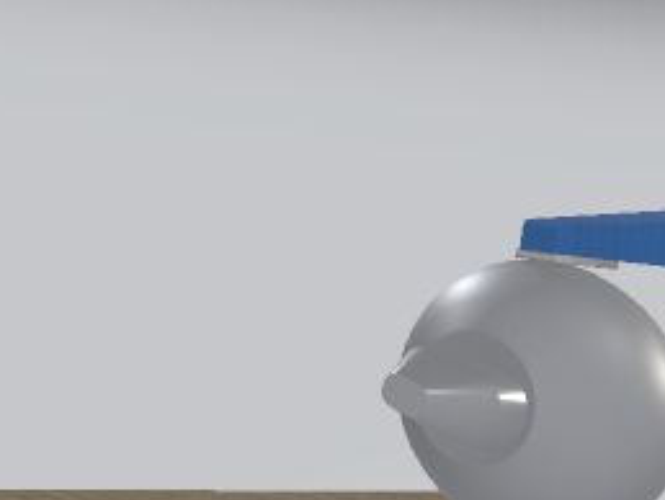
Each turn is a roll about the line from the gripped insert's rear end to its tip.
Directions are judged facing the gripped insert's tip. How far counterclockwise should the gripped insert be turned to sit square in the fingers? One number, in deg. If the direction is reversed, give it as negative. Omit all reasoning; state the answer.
+15
